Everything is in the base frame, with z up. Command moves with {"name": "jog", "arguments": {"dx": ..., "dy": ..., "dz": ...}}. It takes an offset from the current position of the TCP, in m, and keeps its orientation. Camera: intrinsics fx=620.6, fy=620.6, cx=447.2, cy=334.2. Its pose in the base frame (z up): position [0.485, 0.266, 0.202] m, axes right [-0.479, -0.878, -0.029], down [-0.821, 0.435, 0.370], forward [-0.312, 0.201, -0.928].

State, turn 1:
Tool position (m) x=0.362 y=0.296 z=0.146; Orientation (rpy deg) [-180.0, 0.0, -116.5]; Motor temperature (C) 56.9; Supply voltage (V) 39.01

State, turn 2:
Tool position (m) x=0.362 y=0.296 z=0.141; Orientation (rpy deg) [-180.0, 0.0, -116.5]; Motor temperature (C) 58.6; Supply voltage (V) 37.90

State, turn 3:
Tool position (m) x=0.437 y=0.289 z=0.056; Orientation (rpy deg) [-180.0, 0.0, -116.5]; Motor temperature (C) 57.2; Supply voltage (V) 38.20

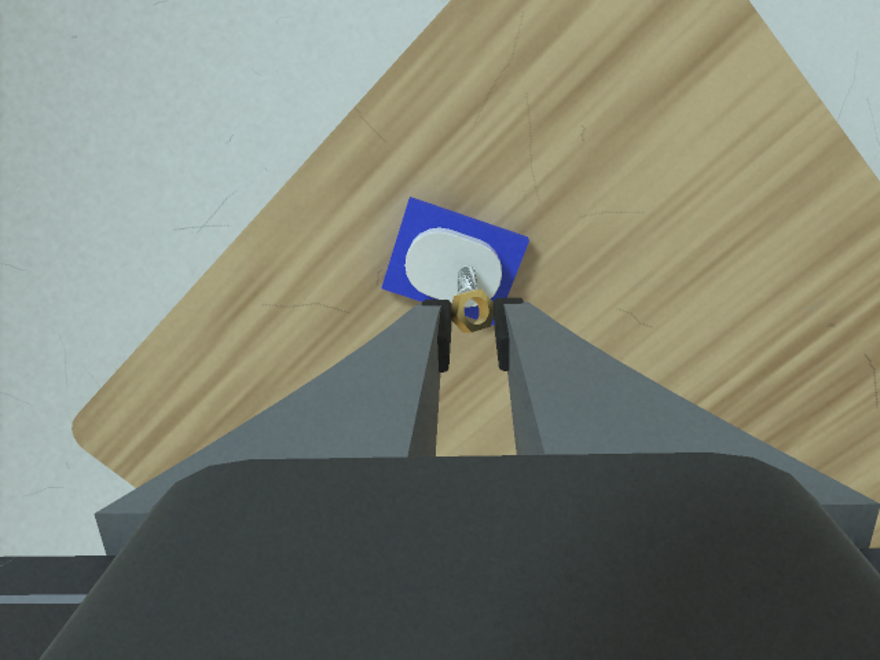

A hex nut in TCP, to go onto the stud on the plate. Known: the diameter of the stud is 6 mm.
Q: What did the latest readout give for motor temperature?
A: 57.2 C
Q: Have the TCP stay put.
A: {"name": "jog", "arguments": {"dx": 0.000, "dy": 0.000, "dz": 0.000}}
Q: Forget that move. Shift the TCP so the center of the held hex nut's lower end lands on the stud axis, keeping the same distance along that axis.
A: {"name": "jog", "arguments": {"dx": -0.002, "dy": 0.001, "dz": 0.000}}
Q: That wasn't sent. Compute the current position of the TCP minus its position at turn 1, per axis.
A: x=0.075 y=-0.007 z=-0.090
